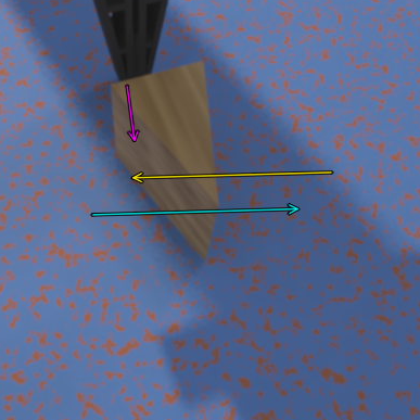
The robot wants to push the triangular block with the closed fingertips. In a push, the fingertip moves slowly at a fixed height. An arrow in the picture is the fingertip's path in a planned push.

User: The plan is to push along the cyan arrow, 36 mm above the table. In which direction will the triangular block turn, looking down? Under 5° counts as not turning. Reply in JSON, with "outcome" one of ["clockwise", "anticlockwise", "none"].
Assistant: {"outcome": "anticlockwise"}
